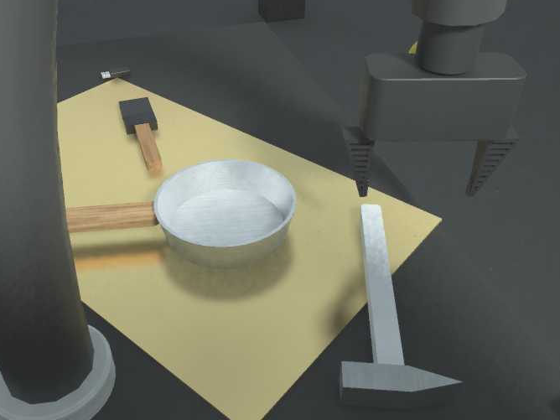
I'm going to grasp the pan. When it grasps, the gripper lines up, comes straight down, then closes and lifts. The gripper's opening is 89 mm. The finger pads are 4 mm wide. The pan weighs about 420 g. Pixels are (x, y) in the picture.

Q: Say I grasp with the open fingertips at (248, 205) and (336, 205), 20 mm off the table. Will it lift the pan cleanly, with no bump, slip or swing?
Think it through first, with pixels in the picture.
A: Way in: clear.
The fingers overlap it by 16 mm from their tips.
Width at the pads: 8 mm
Once gripped, the pads press on it about 10° from head-on.
Weight: about 420 g
Center of mass: (216, 218), 75 mm horizontally from the middle of where it's gripped
That's more twist than the pads can resist.
Answer: No
